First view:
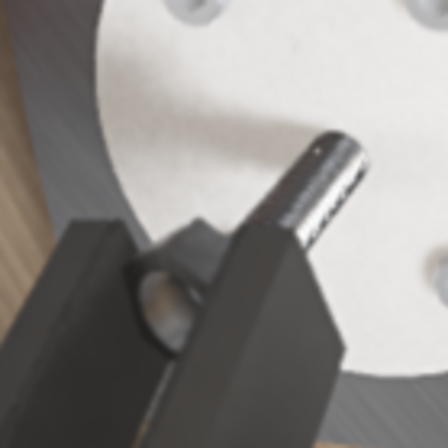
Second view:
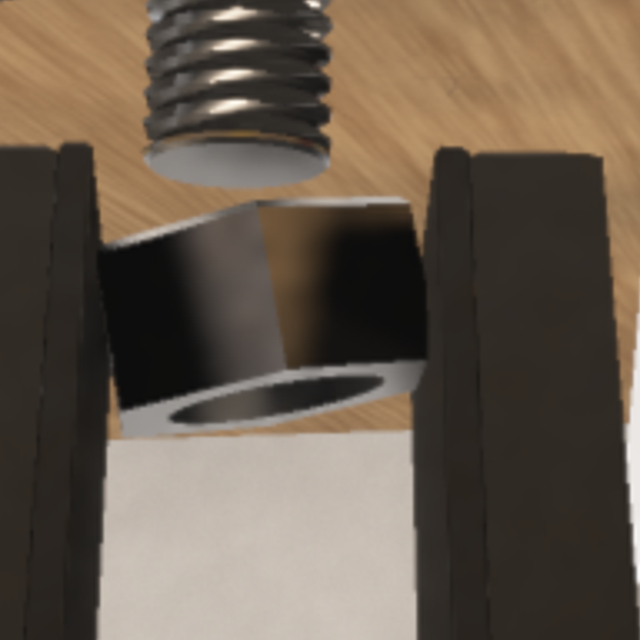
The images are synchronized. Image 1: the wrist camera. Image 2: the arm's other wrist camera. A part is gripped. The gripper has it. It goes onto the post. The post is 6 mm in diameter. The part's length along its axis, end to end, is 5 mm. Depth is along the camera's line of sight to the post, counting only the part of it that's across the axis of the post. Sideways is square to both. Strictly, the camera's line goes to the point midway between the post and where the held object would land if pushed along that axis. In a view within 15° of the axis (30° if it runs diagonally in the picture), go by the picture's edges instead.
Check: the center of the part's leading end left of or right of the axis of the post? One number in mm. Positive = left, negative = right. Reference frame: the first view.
1.4

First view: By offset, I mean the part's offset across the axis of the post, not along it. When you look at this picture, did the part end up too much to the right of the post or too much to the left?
left

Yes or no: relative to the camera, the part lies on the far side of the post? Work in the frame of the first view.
No

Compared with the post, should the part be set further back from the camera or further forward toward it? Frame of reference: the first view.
Further back

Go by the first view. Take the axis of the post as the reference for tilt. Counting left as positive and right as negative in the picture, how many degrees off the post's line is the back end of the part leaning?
8°
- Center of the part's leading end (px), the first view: (216, 280)
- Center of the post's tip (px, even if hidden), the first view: (235, 285)
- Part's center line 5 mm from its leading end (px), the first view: (176, 313)
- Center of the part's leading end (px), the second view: (248, 238)
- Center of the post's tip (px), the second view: (237, 166)
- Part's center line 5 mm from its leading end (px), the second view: (276, 397)
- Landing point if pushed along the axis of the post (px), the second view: (249, 179)
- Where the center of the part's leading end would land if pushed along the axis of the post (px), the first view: (226, 267)
